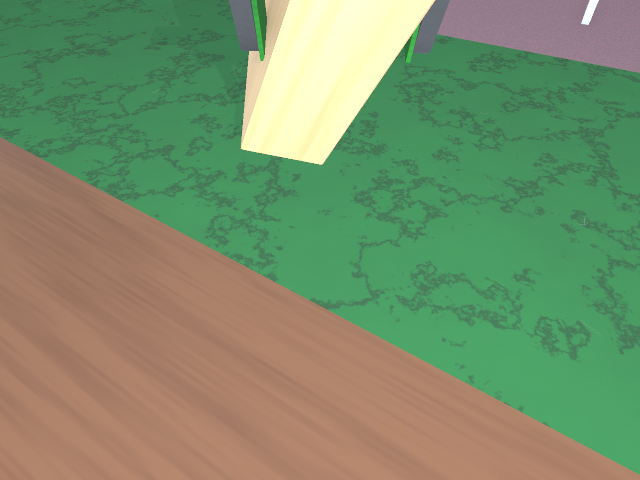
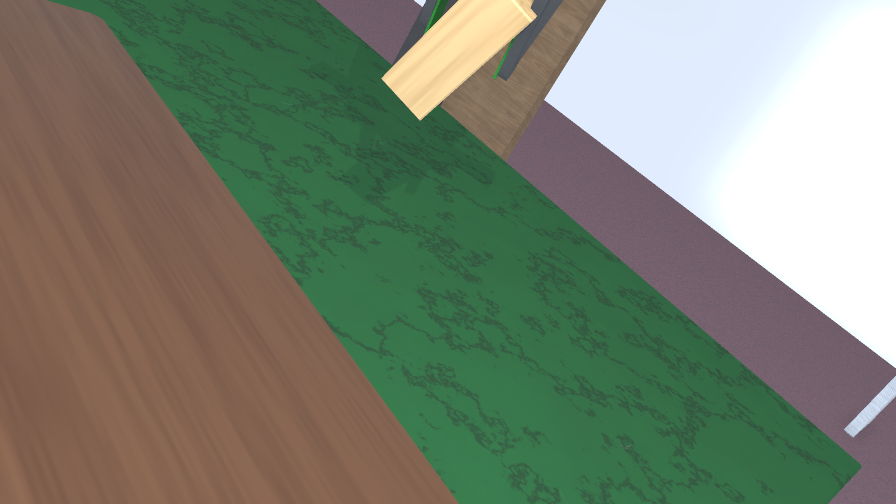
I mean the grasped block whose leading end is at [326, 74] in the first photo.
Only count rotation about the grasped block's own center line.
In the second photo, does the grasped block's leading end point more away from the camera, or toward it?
Toward
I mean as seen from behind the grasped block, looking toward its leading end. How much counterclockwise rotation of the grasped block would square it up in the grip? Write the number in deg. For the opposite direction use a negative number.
-19
